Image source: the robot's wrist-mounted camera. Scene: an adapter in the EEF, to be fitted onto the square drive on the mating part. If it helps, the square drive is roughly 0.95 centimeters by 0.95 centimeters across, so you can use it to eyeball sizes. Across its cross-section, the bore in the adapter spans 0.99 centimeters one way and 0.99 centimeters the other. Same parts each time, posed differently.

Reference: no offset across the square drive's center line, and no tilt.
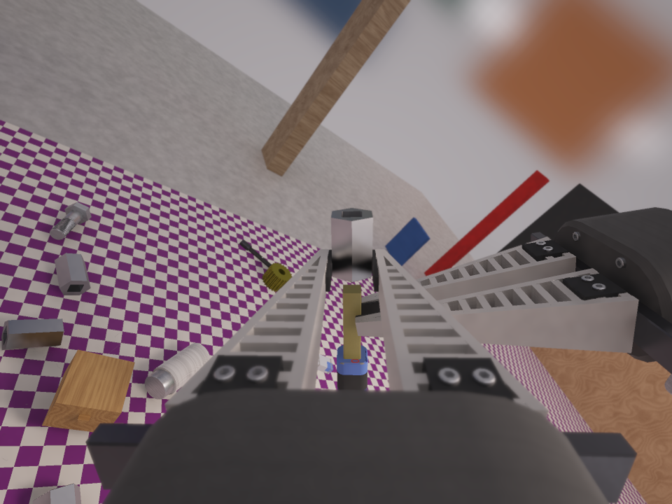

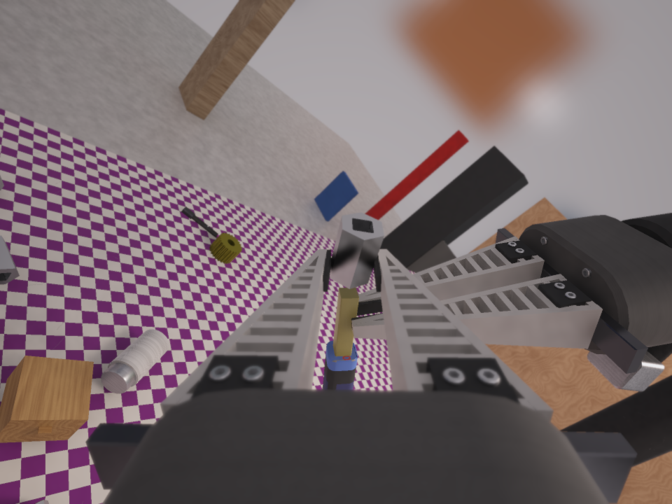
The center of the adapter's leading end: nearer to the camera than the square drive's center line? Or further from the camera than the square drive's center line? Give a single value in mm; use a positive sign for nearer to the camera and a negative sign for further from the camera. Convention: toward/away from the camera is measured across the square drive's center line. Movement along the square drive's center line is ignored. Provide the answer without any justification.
-1.8
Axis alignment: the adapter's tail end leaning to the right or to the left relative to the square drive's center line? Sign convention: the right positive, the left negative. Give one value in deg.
7
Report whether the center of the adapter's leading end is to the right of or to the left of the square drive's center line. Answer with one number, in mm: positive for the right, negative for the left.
-1.3
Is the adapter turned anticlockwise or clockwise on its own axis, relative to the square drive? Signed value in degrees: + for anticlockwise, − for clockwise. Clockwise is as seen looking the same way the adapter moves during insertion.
-6
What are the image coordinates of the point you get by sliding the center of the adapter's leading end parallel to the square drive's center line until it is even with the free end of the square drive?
[346, 290]
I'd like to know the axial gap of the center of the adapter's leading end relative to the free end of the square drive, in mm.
10.4

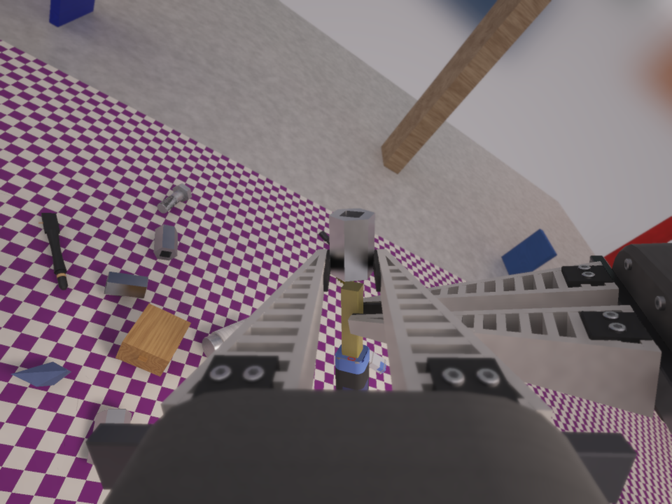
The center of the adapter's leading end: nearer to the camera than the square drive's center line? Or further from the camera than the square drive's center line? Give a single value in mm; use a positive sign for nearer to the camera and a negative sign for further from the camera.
0.1
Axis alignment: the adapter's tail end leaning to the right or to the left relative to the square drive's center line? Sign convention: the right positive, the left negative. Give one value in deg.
0
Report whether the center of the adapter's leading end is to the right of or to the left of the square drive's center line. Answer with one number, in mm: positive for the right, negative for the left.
0.0
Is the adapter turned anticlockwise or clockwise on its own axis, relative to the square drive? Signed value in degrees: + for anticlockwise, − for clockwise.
0
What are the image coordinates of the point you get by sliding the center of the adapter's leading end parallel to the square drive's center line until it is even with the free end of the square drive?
[352, 286]
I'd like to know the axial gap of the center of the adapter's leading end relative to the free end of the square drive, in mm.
7.7
